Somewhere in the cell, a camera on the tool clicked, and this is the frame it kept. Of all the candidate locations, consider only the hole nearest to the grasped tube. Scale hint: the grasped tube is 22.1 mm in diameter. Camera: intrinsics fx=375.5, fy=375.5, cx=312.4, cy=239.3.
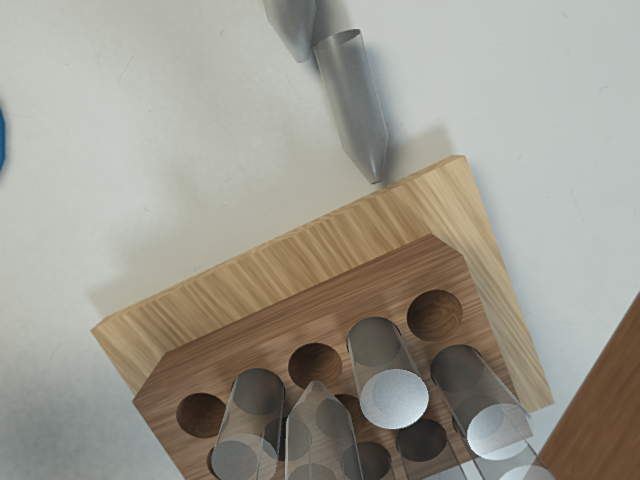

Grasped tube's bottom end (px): (315, 386)
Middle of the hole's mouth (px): (315, 367)
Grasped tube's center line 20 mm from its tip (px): (319, 425)
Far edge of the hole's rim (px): (316, 391)
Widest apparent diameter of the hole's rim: 55 px
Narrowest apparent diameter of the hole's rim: 48 px
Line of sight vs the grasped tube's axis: 38 deg
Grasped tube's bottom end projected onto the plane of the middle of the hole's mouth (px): (314, 365)
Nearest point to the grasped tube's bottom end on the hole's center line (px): (316, 388)
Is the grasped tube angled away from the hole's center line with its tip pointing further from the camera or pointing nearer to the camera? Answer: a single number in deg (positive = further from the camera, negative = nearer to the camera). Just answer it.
-3
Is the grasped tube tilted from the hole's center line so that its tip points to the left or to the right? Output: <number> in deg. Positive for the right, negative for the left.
-2
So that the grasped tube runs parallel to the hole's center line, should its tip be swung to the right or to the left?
Right
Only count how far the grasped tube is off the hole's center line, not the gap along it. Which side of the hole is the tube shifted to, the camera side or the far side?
The camera side, 0.9 mm.
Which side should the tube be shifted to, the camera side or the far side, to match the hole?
The far side, 0.9 mm.
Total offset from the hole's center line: 0.9 mm
